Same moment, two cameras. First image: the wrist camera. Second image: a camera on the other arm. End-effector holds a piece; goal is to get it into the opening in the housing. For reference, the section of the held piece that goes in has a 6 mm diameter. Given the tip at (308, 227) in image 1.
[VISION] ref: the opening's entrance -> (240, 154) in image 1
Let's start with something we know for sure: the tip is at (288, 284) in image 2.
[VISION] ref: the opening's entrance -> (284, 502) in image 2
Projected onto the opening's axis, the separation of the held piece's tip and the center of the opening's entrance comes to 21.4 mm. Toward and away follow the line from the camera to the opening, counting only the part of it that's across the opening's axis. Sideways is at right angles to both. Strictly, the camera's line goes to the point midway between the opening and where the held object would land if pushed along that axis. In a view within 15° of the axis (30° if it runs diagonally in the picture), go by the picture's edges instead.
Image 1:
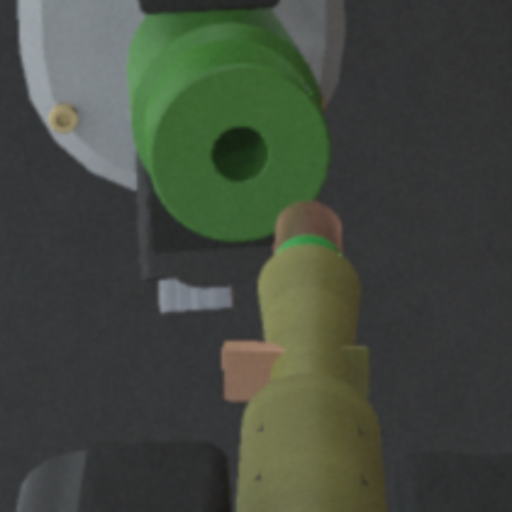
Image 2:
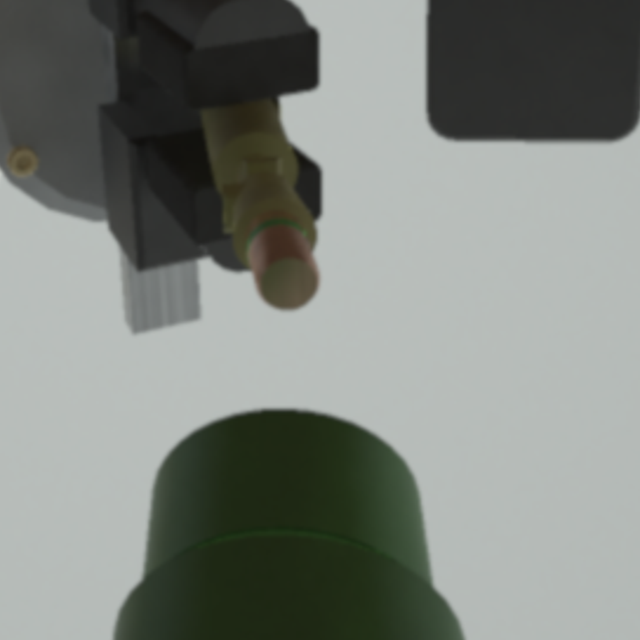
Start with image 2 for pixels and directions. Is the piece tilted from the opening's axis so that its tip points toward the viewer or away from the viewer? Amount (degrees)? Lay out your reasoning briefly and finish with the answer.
Tip at (288, 284)
30 mm back along its center line: (252, 160)
If it were straight, that would be at (284, 117)
The difference has a component of 38.6 px away from the viewer
At about 7.41 px/mm, that's 38.6 / 7.41 = 5.2 mm
Its rear end leans asin(5.2 / 30) = 10° that way, so its tip points toward the viewer
Answer: toward, 10 degrees
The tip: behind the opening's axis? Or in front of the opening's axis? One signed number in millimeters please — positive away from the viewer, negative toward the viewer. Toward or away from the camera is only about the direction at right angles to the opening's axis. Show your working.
Image 2: tip at (288, 284), opening at (284, 502)
Image 1: tip at (308, 227), opening at (240, 154)
Let g be the gap along the axis, d the offset away from image 2's camera, and s the offset to the right in image 2
s ≈ 0.7 mm
In image 2 it looks 18.6 mm out along the axis: 0.76 g - 0.65 d = 18.6
In image 1 it looks 3.7 mm across the axis (right is positive): -0.96 d + 0.29 s = 3.7
Solving: g = 21.4 mm, d = -3.6 mm
Answer: -3.6
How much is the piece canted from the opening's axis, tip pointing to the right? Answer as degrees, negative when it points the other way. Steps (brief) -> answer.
Tip at (288, 284)
30 mm back along its center line: (252, 160)
If it were straight, that would be at (284, 117)
The difference has a component of 33.3 px to the left
At about 8.7 px/mm, that's 33.3 / 8.7 = 3.8 mm
Its rear end leans asin(3.8 / 30) = 7° that way, so its tip points to the right
Answer: 7
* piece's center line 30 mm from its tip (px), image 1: (311, 470)
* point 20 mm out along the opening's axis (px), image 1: (266, 230)
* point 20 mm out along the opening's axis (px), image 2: (281, 326)
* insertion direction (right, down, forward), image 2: [-0.09, 0.50, -0.86]
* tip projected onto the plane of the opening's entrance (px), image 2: (293, 468)
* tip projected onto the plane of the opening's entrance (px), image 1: (273, 146)
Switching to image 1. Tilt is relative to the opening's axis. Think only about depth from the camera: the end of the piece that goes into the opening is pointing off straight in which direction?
Toward the camera
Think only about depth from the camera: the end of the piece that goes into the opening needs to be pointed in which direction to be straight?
Away from the camera
